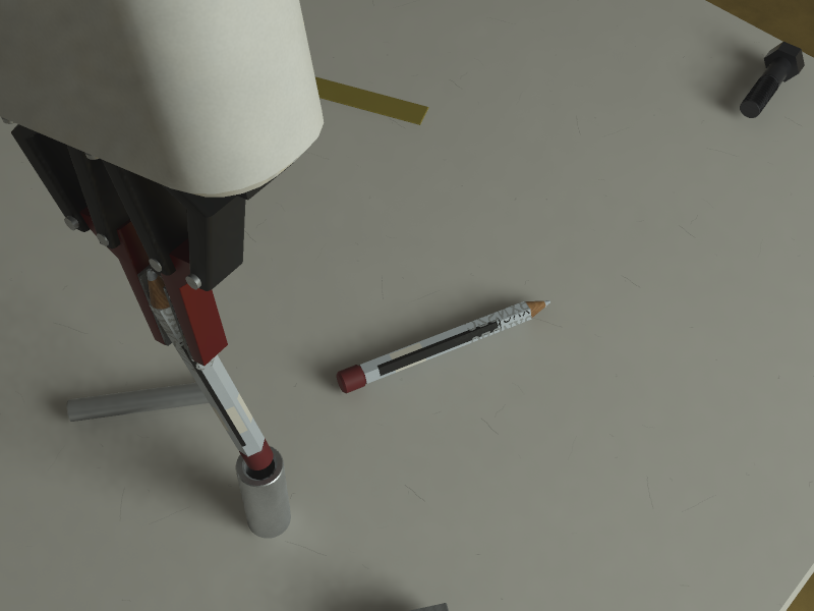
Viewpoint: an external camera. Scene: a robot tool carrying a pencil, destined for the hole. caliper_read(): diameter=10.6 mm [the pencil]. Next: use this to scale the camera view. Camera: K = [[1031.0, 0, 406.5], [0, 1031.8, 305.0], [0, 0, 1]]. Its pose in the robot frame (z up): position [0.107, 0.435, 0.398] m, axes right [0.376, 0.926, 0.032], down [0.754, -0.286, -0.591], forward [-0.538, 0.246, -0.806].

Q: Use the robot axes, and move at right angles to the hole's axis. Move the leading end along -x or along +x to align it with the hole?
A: +x

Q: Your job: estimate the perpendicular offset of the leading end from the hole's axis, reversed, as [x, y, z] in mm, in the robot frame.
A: [0.7, -0.8, 0.0]

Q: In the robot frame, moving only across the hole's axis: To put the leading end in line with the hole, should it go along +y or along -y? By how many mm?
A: 1 mm -y

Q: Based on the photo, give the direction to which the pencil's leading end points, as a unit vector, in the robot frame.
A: [0.14, 0.19, -0.97]

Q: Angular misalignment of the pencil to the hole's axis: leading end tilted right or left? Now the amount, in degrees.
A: 12 degrees right

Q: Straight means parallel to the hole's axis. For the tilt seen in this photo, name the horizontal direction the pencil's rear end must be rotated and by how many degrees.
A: Right, 12°
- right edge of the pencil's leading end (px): (271, 455)
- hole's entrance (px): (259, 464)
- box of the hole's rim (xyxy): [244, 451, 274, 478]
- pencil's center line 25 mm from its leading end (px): (239, 423)
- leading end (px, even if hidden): (260, 459)
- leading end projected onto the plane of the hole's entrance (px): (261, 462)

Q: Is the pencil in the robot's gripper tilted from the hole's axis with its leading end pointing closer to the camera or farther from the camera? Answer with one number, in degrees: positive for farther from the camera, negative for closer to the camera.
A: -7

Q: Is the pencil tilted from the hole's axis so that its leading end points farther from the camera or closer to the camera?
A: closer

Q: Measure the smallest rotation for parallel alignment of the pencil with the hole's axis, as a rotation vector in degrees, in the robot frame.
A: [-11, 8, 0]
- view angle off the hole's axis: 28 degrees

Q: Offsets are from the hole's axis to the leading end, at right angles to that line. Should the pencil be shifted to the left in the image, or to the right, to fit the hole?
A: It should be shifted to the left.

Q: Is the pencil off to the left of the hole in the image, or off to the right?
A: It's off to the right.
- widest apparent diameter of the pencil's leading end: 23 px
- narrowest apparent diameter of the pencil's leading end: 18 px
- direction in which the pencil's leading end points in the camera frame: [0.20, 0.63, 0.75]
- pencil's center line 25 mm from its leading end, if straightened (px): (254, 426)
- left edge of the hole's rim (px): (244, 467)

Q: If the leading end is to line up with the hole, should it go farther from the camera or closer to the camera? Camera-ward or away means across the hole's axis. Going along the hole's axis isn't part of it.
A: closer

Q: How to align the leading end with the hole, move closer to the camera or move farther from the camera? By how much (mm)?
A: 1 mm closer
